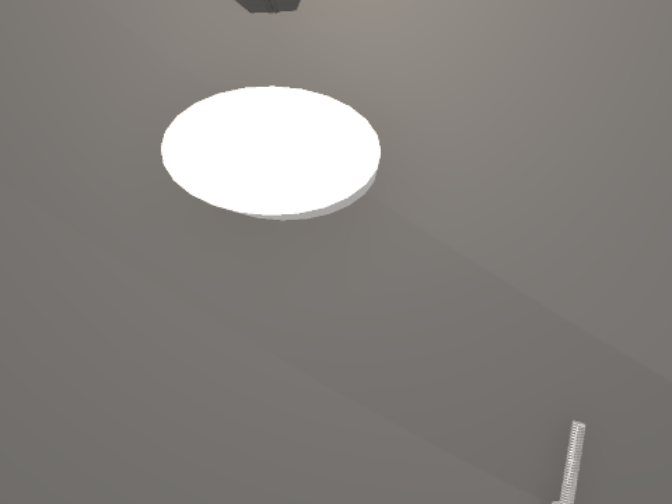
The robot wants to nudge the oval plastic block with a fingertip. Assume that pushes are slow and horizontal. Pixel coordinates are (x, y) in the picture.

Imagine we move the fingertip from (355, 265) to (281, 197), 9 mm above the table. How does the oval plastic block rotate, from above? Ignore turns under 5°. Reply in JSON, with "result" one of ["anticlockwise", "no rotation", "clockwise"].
{"result": "clockwise"}
